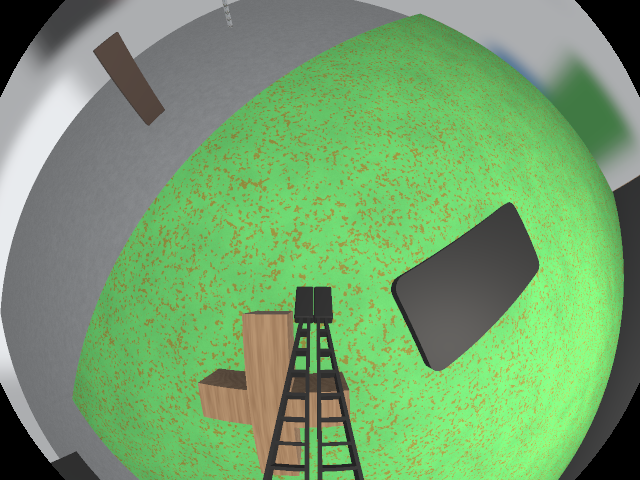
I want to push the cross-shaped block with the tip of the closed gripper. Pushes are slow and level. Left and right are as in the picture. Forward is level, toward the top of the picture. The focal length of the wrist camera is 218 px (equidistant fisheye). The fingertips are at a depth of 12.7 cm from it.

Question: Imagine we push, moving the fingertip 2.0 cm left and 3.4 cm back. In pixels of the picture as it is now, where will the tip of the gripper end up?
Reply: (279, 345)

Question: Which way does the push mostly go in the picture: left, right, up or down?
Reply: down

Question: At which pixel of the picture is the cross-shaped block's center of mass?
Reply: (275, 398)

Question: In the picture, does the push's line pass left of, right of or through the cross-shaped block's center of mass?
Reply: Left of it

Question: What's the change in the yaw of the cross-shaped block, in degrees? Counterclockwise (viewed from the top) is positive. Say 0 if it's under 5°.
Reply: 10

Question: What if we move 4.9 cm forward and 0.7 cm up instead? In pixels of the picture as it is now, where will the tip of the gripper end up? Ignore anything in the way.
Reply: (314, 208)

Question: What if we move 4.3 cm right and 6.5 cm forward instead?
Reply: (377, 193)
